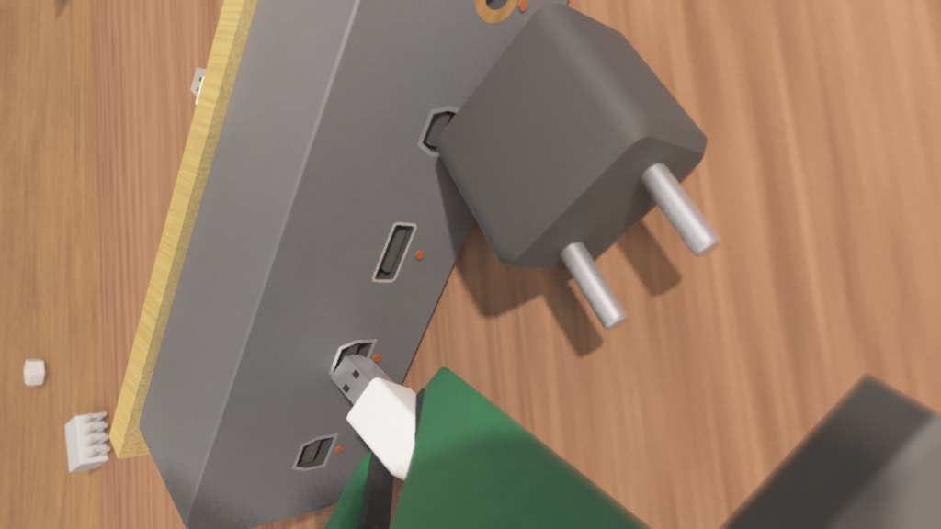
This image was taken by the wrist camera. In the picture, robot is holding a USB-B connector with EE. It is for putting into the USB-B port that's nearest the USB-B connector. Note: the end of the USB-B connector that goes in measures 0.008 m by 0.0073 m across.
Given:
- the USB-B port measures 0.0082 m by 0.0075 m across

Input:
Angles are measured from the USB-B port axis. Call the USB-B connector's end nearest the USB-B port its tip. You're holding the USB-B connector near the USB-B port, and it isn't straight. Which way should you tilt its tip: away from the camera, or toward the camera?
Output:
toward
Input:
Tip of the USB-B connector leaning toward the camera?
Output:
No
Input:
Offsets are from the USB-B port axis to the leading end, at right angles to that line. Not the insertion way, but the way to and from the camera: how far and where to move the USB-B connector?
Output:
1.7 mm closer to the camera
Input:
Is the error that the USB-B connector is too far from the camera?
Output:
Yes
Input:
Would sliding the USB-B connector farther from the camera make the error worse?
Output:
Yes
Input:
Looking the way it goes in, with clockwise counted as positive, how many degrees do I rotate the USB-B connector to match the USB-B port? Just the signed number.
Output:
-20.7
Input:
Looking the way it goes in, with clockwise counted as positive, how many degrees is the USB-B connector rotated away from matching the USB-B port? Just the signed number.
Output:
+20.7
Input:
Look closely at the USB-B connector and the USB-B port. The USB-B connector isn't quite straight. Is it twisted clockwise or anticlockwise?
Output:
clockwise
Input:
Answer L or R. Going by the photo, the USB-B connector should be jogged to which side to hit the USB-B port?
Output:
R
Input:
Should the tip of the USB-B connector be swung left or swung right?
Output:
It should be swung right.
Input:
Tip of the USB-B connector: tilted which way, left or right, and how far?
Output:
2.0° to the left
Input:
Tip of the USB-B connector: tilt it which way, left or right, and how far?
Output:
2.0° to the right
